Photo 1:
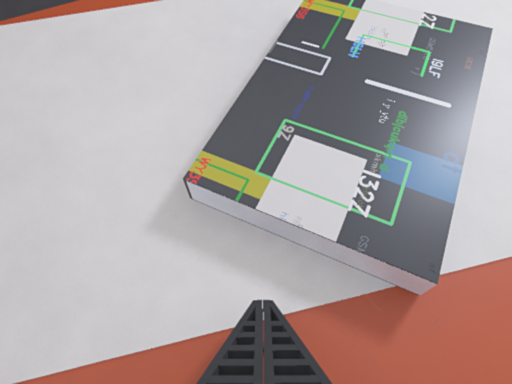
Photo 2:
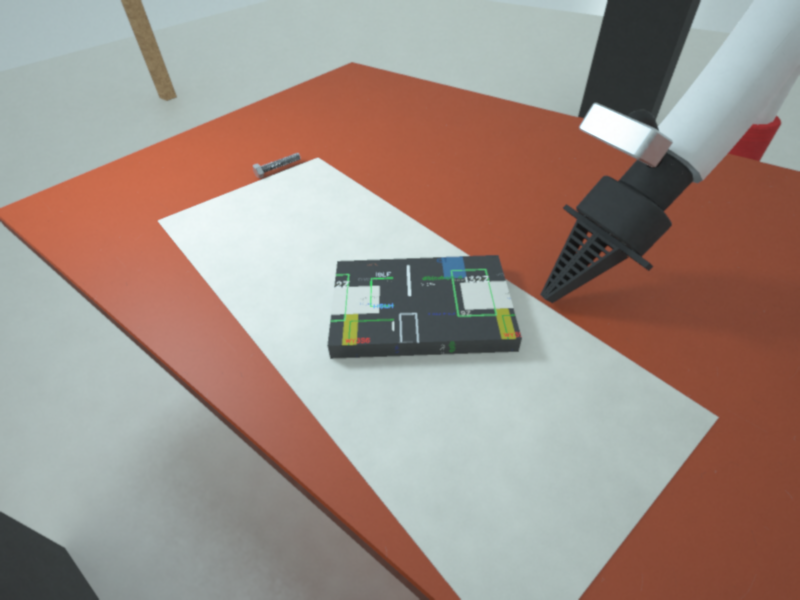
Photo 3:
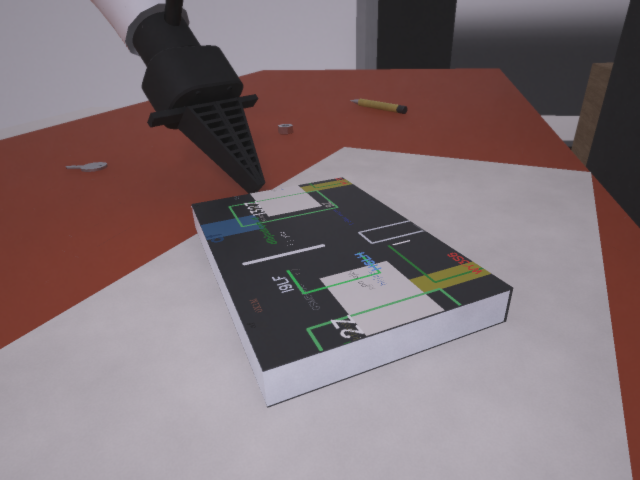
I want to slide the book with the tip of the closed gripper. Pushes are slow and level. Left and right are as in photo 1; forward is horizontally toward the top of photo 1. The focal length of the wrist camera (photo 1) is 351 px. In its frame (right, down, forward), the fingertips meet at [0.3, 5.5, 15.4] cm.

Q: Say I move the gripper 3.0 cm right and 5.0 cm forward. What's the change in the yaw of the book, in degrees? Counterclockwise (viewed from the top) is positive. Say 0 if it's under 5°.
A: 0

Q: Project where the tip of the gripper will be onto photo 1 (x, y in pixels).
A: [320, 215]

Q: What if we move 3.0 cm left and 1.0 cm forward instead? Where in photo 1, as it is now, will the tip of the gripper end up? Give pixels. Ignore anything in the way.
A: [197, 294]

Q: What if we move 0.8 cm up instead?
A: [263, 314]

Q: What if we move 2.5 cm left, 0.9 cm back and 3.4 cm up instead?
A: [190, 326]
